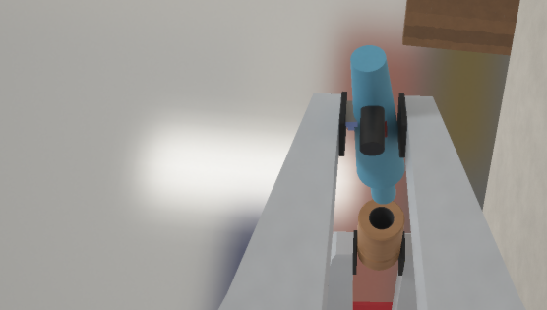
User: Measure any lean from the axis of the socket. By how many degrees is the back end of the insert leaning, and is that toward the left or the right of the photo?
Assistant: 6°, toward the left.
